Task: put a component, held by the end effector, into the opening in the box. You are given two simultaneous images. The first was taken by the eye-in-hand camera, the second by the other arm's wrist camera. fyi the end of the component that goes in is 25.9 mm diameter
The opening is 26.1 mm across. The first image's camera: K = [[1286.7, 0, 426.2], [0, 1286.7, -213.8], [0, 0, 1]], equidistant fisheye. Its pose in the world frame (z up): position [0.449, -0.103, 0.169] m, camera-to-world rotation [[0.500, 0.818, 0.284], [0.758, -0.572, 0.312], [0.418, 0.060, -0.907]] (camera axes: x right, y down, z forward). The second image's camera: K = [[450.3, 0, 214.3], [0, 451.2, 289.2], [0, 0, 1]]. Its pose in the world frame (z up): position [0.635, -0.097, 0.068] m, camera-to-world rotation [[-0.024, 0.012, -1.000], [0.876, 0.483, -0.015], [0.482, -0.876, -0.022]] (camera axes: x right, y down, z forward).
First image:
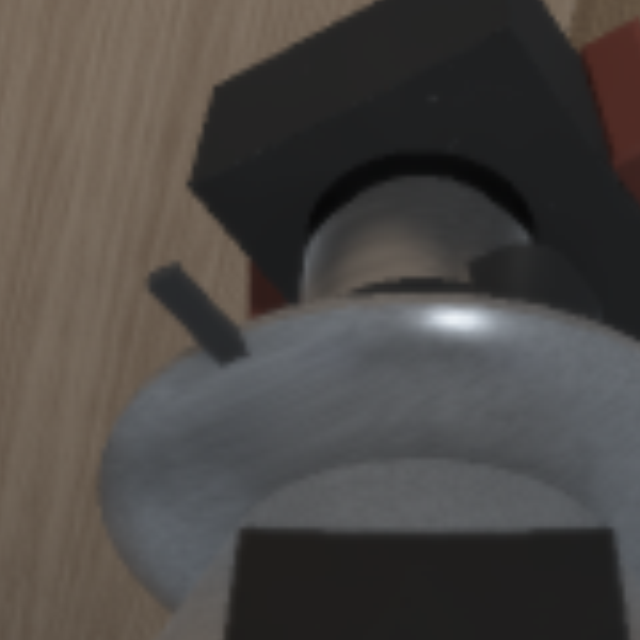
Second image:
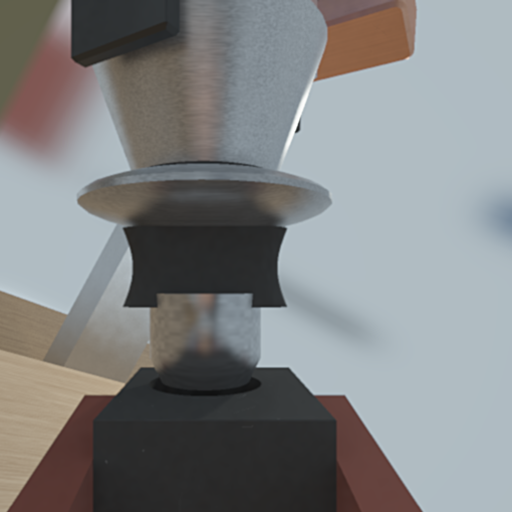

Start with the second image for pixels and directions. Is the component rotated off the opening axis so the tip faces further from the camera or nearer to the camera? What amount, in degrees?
0°
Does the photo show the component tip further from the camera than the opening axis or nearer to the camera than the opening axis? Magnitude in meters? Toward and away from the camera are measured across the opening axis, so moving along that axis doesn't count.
0.0000 m
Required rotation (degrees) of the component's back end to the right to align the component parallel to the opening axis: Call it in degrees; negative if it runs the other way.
0
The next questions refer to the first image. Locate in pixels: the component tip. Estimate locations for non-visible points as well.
(421, 246)
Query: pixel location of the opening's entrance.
(421, 243)
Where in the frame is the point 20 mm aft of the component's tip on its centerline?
(421, 370)
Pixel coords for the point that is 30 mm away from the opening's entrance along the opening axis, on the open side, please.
(420, 437)
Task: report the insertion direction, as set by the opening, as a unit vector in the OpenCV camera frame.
[0.00, -0.33, 0.94]
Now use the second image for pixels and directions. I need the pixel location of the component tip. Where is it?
(205, 379)
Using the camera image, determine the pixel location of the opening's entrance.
(205, 382)
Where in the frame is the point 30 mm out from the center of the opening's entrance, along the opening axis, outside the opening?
(205, 253)
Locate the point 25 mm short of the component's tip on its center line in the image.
(205, 272)
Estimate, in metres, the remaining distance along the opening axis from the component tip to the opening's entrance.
0.0006 m
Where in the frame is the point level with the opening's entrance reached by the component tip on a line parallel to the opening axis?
(205, 382)
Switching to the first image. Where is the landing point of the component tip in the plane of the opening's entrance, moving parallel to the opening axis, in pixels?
(421, 243)
